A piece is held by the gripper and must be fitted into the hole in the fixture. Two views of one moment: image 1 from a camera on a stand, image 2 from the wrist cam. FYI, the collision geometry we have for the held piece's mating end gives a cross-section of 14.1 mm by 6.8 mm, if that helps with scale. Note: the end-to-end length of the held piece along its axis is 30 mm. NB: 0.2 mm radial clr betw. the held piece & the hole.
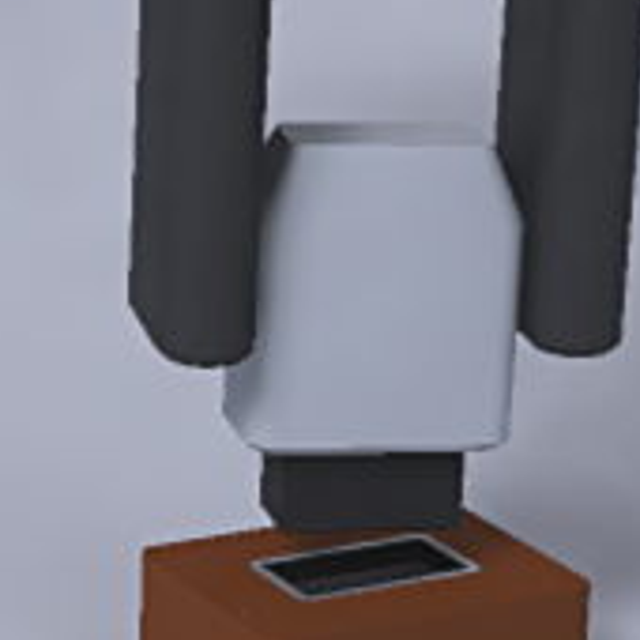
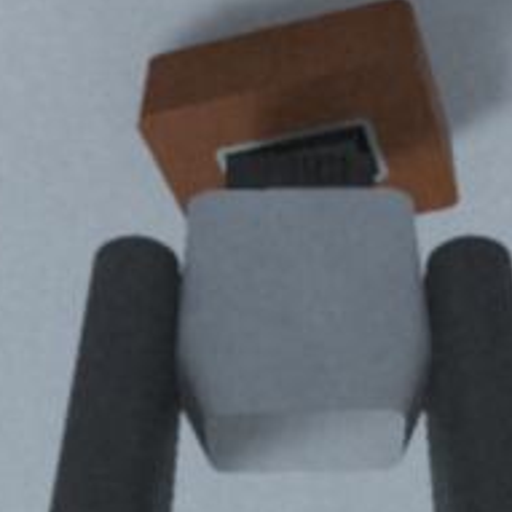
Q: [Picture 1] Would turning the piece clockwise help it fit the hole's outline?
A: No.
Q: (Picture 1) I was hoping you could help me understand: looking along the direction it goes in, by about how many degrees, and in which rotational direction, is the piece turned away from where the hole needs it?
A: 17° clockwise
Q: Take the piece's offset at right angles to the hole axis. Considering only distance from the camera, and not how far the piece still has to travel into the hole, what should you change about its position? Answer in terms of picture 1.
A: Move it closer to the camera
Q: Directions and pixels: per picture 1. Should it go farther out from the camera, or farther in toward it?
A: Farther in toward the camera, 1.3 mm.
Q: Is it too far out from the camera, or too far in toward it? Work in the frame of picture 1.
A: Too far out from the camera, 1.3 mm.
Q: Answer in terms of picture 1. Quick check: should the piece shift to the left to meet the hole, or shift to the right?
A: It should shift to the right.
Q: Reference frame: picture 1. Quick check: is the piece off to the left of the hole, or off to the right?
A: It's off to the left.
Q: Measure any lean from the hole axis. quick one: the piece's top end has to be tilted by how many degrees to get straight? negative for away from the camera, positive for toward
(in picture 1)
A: +2°
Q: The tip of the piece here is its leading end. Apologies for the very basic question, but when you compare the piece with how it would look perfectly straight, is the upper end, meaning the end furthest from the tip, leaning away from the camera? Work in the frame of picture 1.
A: Yes
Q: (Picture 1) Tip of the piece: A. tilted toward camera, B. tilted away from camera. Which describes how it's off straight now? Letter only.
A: A
